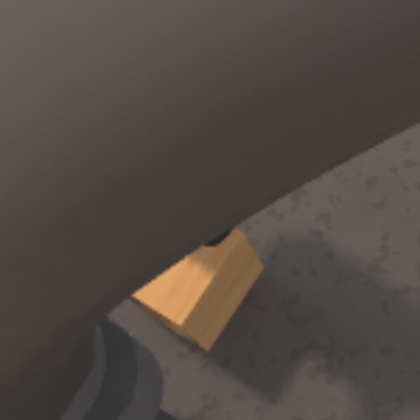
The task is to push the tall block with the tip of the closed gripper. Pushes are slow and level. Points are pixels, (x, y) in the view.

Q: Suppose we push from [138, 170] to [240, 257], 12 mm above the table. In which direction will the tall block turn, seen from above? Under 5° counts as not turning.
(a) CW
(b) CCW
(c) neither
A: a
